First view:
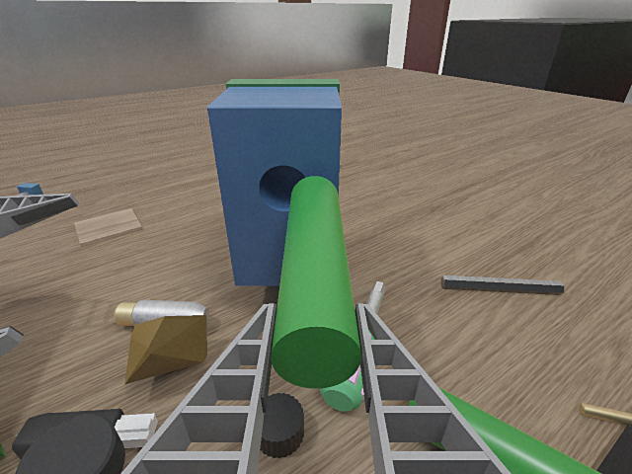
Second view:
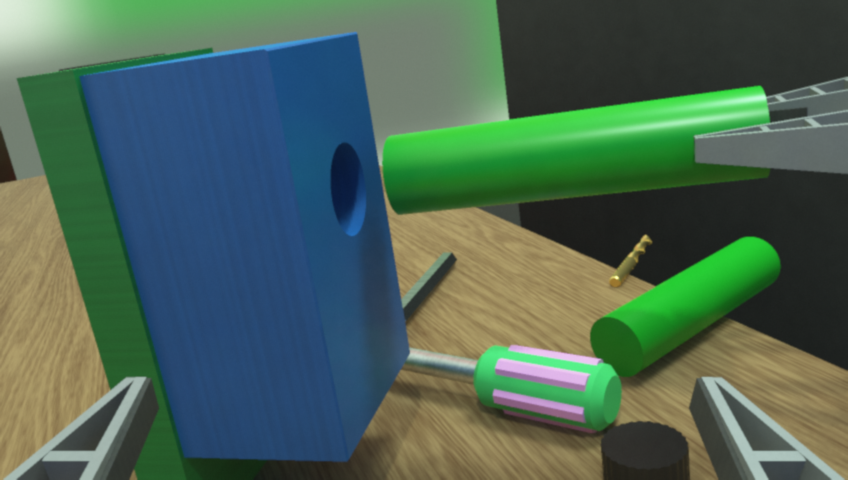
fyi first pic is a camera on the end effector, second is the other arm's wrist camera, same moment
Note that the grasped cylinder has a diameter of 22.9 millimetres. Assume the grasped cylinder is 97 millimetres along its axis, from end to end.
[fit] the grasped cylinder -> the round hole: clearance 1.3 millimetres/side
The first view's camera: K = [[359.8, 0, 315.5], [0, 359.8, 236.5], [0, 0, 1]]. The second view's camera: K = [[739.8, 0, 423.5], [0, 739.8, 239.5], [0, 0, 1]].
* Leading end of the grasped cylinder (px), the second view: [395, 175]
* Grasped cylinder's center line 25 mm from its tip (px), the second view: [480, 165]
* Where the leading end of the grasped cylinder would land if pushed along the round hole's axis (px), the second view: [367, 178]
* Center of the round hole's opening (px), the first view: [284, 189]

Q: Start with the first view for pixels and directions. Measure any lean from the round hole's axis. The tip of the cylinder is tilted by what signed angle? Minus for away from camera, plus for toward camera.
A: -2°

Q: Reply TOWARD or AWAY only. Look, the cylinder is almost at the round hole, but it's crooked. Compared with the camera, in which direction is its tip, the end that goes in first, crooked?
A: AWAY
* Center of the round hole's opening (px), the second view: [349, 189]
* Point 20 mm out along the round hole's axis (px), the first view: [280, 207]
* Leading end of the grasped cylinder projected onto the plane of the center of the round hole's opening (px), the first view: [314, 190]

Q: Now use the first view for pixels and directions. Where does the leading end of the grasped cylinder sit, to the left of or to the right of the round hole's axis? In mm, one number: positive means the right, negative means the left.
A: 15

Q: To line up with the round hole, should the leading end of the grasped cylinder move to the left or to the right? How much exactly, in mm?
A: 15 mm left
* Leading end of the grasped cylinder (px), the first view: [314, 198]
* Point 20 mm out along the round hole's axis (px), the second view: [419, 183]
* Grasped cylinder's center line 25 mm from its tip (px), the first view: [314, 222]

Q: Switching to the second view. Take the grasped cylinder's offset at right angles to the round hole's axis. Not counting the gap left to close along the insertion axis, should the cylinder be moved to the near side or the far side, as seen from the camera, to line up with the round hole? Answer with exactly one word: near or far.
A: near

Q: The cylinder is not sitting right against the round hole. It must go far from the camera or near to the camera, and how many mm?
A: Near to the camera, by 15 mm.
